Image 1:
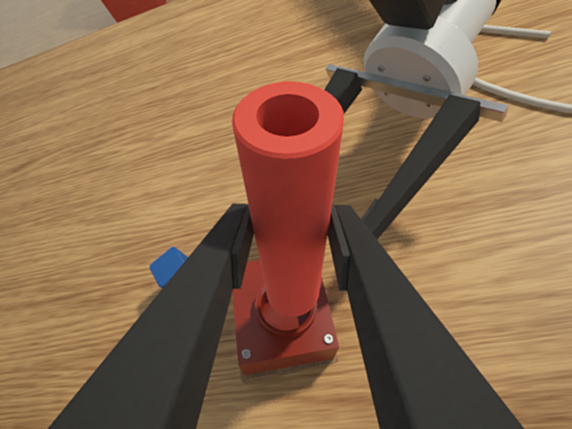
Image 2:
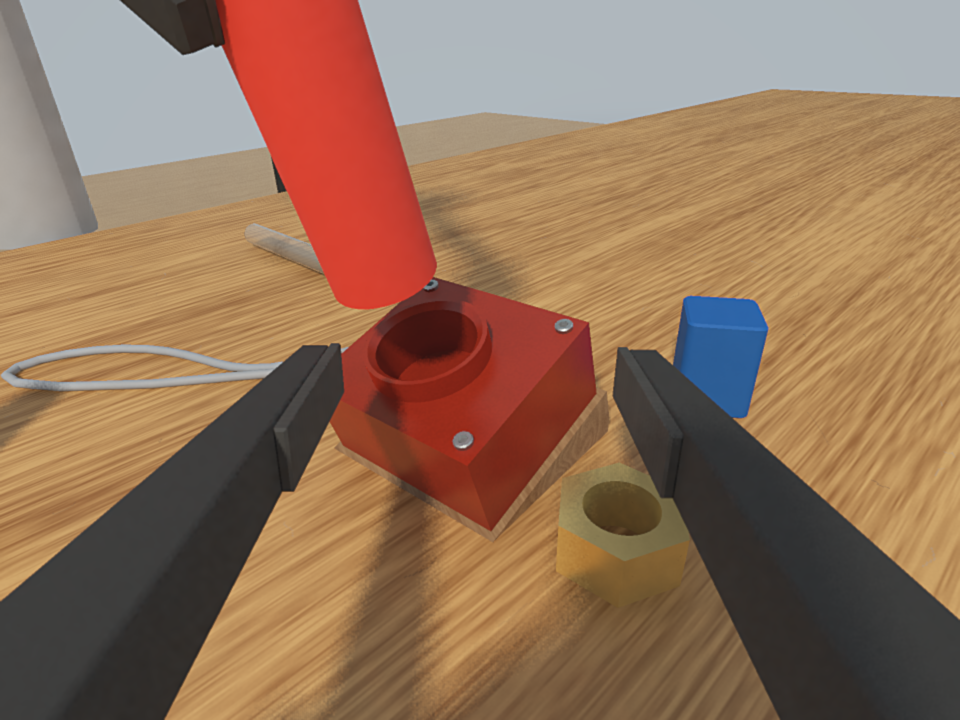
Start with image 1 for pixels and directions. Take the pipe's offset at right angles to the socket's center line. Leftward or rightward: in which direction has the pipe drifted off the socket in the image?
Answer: Rightward
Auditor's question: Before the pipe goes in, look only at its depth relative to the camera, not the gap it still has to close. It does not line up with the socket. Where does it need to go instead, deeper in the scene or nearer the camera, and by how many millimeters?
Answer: Deeper in the scene, 1.7 mm
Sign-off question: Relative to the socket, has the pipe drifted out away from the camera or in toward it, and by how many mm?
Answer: In toward the camera, 1.7 mm
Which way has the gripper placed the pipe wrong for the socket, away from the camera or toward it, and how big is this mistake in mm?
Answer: Toward the camera, 1.7 mm.
